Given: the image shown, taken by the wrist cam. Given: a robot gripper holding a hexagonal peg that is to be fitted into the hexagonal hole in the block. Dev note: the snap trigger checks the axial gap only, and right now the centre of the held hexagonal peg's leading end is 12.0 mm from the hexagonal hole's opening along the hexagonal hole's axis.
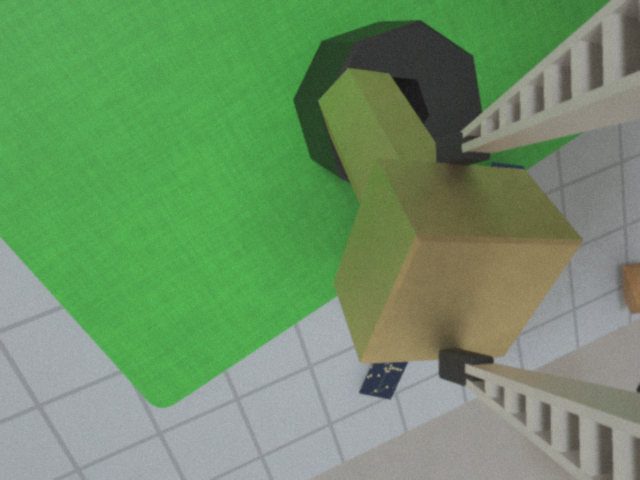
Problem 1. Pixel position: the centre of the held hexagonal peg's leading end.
[358, 105]

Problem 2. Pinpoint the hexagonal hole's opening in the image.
[394, 113]

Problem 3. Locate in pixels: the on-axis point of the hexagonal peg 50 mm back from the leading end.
[402, 186]

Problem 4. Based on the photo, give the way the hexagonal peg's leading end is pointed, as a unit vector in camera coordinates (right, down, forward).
[-0.22, -0.66, 0.72]

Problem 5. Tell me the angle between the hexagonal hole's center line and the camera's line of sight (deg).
27°

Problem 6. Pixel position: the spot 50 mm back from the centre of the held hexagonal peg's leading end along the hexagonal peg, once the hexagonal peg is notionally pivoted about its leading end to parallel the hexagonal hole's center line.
[423, 124]

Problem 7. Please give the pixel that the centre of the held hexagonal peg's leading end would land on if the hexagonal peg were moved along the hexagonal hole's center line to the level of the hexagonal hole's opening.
[346, 101]

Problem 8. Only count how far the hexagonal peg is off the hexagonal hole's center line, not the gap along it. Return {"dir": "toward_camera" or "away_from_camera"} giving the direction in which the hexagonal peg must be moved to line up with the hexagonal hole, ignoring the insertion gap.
{"dir": "away_from_camera"}

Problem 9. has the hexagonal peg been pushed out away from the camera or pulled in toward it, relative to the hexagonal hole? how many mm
pulled in toward the camera, 21.1 mm

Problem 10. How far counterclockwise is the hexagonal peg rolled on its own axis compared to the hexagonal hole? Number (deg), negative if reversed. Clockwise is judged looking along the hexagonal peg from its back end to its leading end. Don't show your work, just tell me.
-1
